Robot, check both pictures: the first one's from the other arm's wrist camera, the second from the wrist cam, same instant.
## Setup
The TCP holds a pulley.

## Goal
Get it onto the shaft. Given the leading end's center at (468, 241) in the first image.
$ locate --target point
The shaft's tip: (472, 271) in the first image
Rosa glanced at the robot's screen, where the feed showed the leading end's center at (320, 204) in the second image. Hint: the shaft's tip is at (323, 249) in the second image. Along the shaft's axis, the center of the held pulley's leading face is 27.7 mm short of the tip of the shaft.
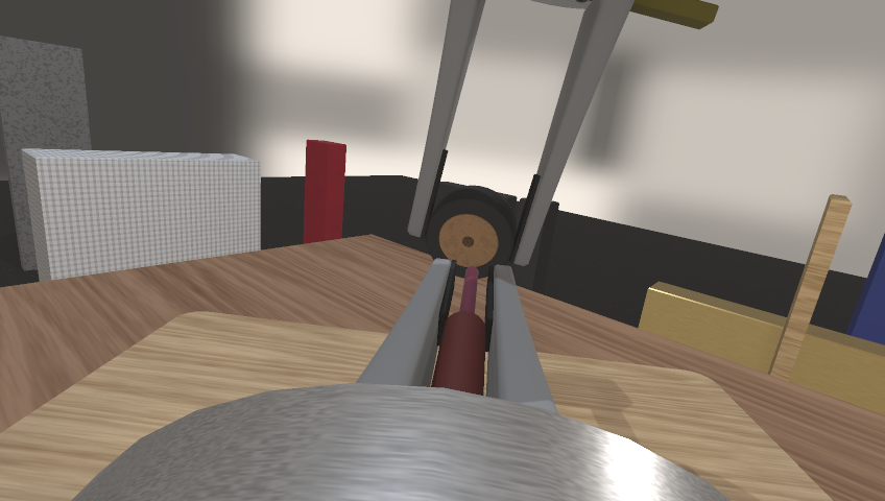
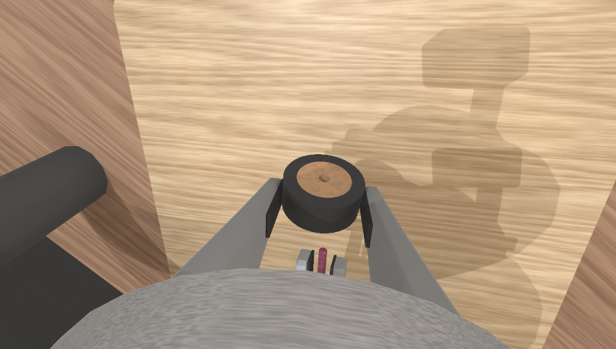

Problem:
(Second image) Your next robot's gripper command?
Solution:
Swing the pulley's rear end 4° to the left and 9° away from the viewer, pivoting on its leading end. Shift the pulley 3 mm to the right. Then guide it straight on.
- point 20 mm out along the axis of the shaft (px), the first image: (474, 250)
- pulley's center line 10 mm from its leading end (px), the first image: (472, 230)
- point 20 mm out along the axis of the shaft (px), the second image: (325, 218)
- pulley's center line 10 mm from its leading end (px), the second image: (322, 188)
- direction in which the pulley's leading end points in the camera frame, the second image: [-0.09, 0.77, 0.63]
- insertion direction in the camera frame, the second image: [-0.04, 0.86, 0.50]
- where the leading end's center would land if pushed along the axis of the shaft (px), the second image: (317, 248)
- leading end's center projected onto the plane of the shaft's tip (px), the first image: (463, 269)
